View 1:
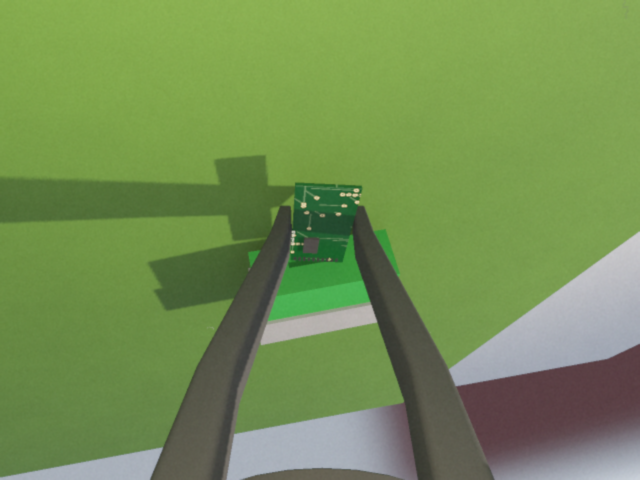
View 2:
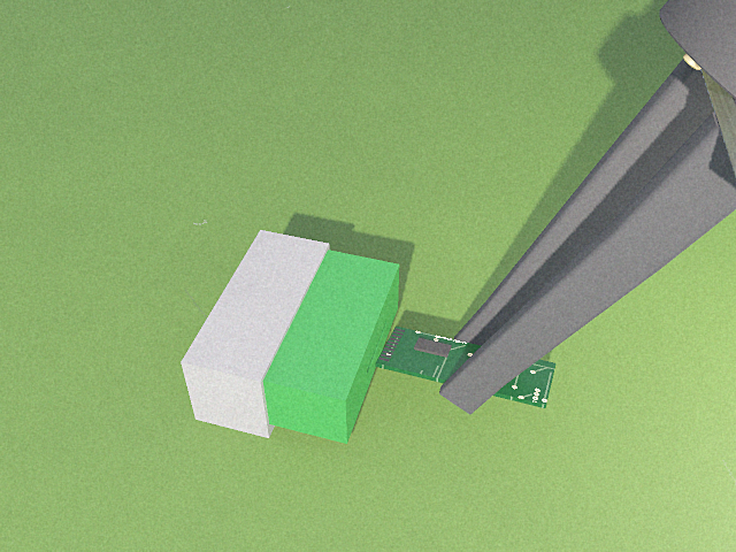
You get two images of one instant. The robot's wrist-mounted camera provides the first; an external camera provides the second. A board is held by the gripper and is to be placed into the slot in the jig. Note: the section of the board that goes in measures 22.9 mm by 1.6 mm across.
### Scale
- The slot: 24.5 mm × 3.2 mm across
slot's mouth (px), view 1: [315, 260]
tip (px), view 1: [316, 260]
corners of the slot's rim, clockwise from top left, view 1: [287, 261], [341, 252], [343, 258], [289, 268]
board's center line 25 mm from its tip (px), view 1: [321, 232]
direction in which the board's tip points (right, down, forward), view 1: [-0.08, 0.49, 0.87]
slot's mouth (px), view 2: [377, 346]
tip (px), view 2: [385, 345]
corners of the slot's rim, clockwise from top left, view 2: [386, 318], [386, 324], [367, 375], [367, 369]
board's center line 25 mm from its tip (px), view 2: [455, 362]
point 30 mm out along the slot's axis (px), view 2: [461, 365]
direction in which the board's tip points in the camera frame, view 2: [-0.94, -0.21, 0.25]
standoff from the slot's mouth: 3.1 mm
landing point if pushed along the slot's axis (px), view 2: [377, 343]
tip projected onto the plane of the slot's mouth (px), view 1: [316, 263]
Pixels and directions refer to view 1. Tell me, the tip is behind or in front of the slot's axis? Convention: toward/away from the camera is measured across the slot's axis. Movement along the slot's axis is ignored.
in front
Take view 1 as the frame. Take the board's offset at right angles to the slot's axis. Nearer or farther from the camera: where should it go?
farther
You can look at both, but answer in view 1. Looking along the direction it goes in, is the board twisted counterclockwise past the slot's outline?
No.
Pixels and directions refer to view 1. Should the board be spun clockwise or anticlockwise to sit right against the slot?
anticlockwise
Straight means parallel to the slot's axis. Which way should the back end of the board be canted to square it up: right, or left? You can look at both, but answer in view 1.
It should be canted left.
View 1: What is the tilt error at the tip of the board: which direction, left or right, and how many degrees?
Left, 3°
